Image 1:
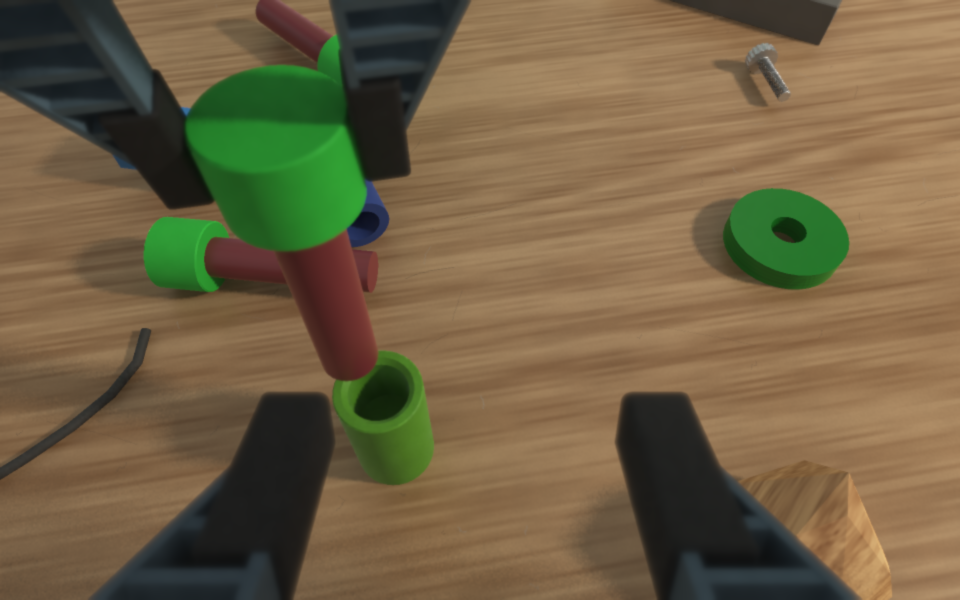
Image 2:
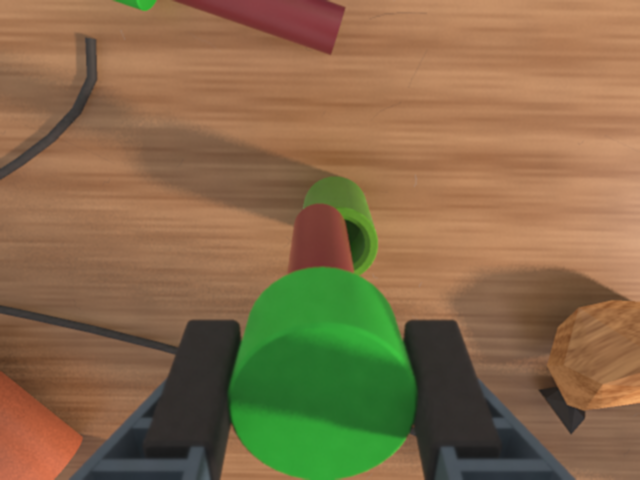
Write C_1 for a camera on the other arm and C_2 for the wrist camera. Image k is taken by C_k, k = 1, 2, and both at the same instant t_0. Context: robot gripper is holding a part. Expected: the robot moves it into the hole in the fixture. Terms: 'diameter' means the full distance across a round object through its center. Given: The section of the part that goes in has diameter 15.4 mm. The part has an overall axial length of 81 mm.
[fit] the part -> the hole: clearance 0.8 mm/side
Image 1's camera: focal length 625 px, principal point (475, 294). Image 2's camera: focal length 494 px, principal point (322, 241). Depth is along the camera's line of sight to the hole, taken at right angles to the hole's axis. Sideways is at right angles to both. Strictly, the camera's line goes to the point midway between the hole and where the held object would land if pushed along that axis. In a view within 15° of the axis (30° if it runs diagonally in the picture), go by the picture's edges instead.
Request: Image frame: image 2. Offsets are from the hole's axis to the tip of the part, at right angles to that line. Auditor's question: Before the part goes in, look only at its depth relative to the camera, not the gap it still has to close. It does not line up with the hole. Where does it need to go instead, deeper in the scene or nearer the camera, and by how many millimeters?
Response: Deeper in the scene, 8.3 mm
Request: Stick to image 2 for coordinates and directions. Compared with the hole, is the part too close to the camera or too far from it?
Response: Too close
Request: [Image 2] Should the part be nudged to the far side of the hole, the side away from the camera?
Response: Yes
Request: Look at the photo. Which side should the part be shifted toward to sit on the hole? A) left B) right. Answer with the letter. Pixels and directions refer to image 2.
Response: B
